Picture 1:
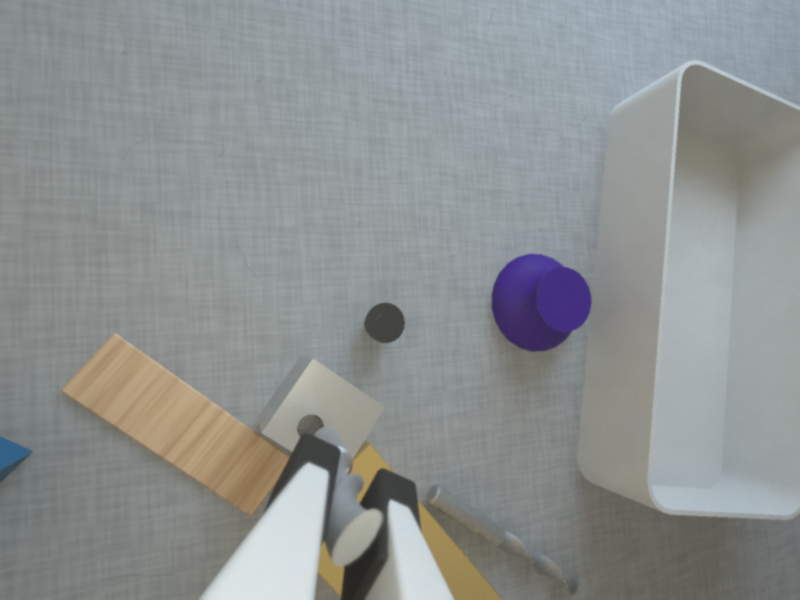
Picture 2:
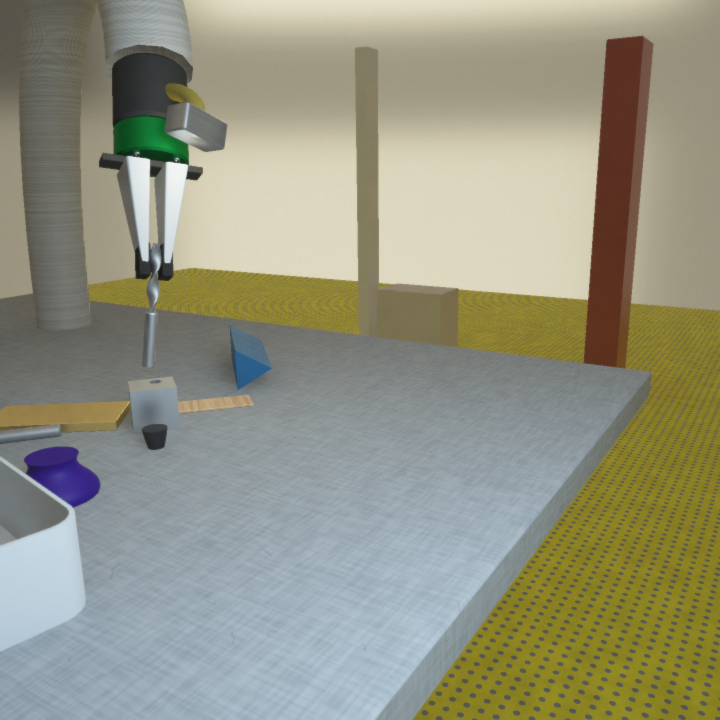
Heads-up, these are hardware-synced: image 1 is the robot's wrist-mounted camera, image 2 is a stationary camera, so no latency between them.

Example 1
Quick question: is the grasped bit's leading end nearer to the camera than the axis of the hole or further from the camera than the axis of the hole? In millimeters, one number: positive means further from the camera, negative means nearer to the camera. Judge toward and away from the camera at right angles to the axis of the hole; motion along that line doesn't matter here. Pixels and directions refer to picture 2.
-0.4
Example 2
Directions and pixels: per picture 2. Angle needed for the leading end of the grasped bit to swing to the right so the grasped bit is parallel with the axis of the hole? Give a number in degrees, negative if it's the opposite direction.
8
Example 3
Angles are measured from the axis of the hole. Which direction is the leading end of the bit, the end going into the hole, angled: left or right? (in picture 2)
left
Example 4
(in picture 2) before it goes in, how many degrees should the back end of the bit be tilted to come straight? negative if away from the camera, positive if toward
+2°
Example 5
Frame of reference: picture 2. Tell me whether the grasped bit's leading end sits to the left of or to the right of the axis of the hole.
Left
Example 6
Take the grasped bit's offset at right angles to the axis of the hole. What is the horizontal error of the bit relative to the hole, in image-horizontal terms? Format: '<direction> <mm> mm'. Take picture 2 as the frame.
left 4.8 mm
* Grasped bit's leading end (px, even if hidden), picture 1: [326, 440]
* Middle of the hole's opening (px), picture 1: [310, 427]
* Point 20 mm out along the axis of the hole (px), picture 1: [318, 437]
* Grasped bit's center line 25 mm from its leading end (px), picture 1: [329, 451]
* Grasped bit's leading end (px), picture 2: [148, 366]
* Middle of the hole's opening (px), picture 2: [155, 381]
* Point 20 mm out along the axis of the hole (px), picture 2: [153, 360]
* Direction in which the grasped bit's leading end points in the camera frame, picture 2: [-0.12, 0.98, 0.19]
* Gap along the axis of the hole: 14.4 mm
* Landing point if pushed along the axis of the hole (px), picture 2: [149, 382]
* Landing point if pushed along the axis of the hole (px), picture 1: [320, 433]
